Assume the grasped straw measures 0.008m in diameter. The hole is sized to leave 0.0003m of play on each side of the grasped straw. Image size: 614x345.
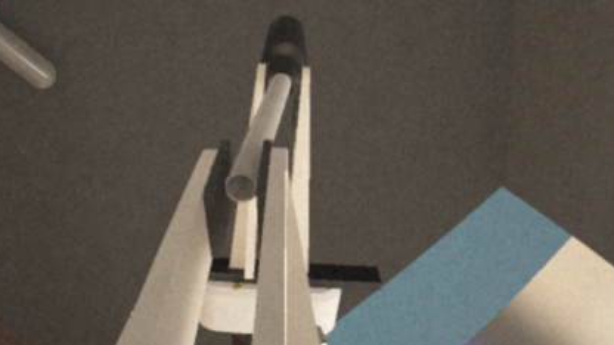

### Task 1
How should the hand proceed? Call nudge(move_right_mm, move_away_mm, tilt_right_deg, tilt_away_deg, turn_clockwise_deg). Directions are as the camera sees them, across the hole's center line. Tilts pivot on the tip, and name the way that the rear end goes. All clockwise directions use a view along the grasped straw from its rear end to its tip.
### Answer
nudge(0.9, 5.1, 5, 1, 0)
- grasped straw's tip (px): [281, 83]
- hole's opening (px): [282, 88]
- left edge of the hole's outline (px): [272, 87]
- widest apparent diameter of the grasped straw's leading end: 20 px
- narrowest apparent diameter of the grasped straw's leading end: 19 px
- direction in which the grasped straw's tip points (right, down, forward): [0.08, -0.49, 0.87]
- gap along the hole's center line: 9 mm
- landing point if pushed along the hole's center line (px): [281, 76]
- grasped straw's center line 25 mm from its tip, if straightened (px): [279, 104]
